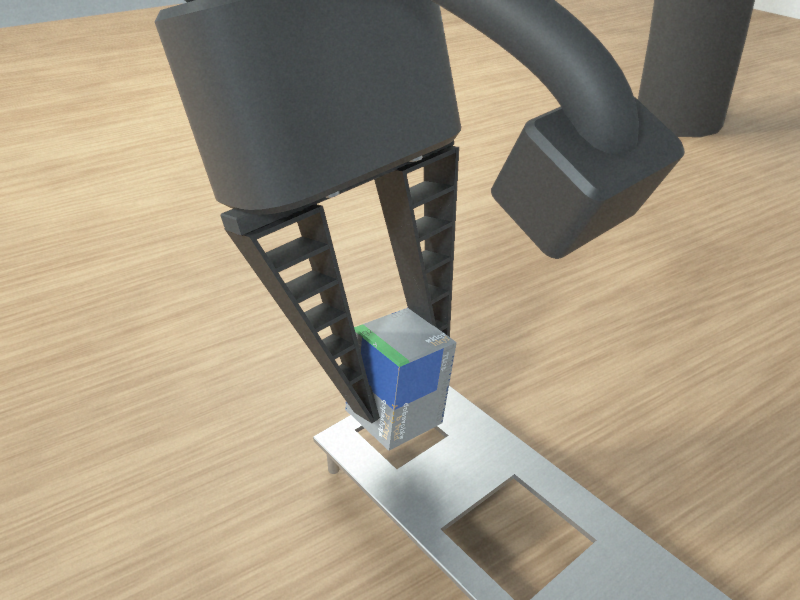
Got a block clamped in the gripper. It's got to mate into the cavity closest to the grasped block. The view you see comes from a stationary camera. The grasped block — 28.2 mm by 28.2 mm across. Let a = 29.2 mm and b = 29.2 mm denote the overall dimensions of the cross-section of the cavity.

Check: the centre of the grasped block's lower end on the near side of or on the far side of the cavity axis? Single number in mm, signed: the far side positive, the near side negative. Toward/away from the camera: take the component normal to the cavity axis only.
-10.0
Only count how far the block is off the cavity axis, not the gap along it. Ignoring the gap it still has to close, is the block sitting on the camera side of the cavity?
Yes
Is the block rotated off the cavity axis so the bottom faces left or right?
Left
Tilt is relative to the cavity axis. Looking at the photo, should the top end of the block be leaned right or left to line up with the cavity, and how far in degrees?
Left, 6°
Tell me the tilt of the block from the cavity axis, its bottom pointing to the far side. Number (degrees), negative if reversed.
-4
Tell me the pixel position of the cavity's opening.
(401, 432)
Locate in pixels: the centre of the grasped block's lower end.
(393, 417)
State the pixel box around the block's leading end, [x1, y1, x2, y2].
[347, 388, 439, 450]
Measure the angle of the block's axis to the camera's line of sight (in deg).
49°
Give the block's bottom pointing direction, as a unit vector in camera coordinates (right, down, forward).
[-0.10, 0.85, 0.52]
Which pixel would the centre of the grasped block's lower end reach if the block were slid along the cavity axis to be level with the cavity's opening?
(394, 450)
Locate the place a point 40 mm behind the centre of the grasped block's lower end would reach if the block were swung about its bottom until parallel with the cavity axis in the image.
(392, 340)
